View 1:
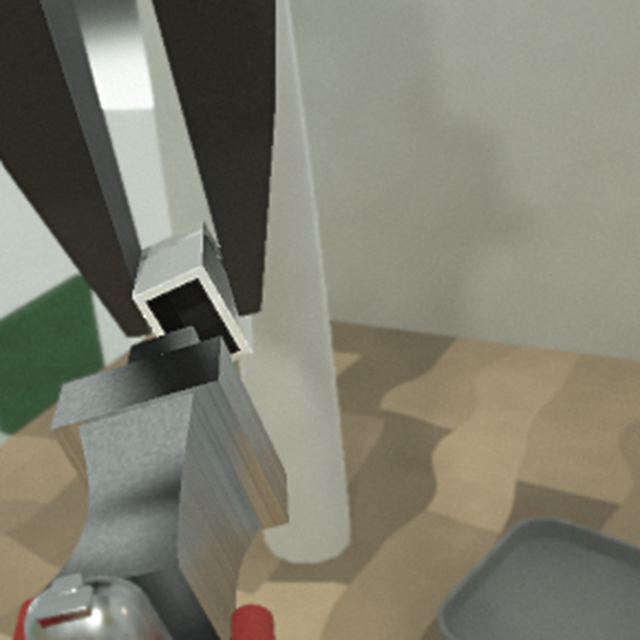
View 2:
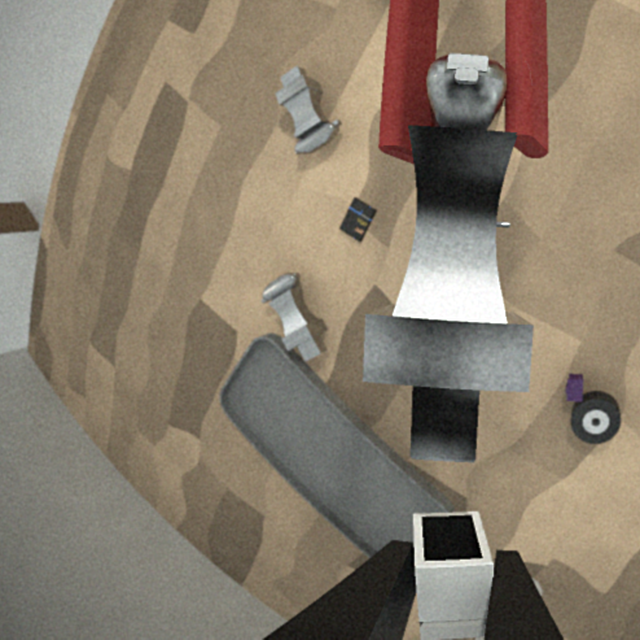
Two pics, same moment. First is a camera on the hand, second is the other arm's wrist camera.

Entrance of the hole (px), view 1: (193,326)
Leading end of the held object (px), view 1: (182,373)
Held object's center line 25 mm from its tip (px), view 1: (172,472)
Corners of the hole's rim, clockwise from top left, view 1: (144,301), (197,277), (240,350), (188,372)
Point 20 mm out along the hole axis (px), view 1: (190,381)
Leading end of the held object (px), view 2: (444,444)
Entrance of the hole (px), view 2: (449,536)
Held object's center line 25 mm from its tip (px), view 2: (450,318)
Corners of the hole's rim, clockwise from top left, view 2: (421,516), (471,514), (483,558), (424,561)
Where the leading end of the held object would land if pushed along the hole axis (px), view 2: (446,548)
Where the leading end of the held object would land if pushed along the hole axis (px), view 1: (186,305)

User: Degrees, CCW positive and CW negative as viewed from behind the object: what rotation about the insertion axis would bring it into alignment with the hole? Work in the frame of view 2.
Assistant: 5°

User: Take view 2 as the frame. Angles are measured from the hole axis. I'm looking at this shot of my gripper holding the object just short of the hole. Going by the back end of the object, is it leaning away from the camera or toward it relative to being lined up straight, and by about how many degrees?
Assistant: Away from the camera, 3°

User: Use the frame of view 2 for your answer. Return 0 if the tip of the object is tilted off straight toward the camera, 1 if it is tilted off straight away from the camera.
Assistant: 0

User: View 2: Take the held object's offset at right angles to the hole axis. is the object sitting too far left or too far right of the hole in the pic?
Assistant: too far left

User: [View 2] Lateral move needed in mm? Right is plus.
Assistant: 1 mm

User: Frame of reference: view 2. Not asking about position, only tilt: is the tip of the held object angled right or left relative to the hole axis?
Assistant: Left

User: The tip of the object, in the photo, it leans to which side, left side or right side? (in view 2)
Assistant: left

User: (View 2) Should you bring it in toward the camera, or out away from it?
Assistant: Out away from it

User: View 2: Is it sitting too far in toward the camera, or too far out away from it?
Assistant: Too far in toward the camera

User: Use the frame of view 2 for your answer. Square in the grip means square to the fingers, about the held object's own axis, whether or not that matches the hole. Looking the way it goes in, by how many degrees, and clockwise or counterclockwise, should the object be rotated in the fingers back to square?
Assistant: It should be rotated 22° clockwise back to square.

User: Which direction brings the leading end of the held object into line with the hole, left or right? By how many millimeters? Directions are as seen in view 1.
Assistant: 2 mm right

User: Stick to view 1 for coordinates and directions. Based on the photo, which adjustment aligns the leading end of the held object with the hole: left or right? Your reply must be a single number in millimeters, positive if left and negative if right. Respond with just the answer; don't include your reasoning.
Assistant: -2

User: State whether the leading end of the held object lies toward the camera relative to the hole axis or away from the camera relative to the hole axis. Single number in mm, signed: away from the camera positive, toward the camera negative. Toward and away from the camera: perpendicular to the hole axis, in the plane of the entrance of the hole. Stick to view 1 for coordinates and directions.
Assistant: -5

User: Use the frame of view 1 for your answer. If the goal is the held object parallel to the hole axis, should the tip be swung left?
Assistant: Yes
